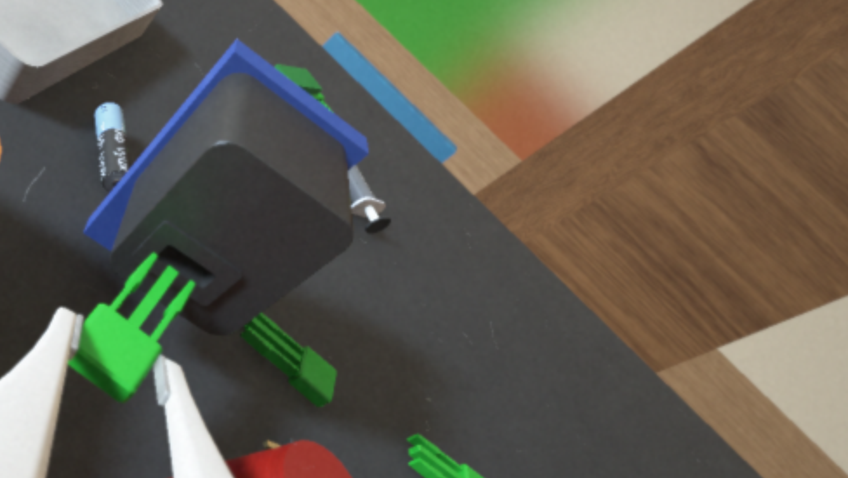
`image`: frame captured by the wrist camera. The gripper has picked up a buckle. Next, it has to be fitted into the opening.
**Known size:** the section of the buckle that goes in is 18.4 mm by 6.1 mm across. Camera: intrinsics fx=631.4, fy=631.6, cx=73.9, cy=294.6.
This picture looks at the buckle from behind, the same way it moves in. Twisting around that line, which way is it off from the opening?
Counterclockwise.
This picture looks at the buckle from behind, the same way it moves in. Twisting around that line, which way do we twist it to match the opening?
Clockwise.
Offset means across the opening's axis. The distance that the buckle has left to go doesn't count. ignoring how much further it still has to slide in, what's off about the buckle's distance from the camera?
it's too close
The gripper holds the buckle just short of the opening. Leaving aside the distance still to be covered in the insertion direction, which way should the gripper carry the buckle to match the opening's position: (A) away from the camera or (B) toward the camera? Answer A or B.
A
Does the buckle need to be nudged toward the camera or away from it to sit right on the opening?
Away from it
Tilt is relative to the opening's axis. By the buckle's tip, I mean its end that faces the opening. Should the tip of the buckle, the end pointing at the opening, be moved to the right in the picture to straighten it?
No
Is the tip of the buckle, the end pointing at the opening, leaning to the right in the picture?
Yes
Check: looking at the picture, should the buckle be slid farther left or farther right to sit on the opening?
Farther right
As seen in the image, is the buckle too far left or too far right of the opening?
Too far left
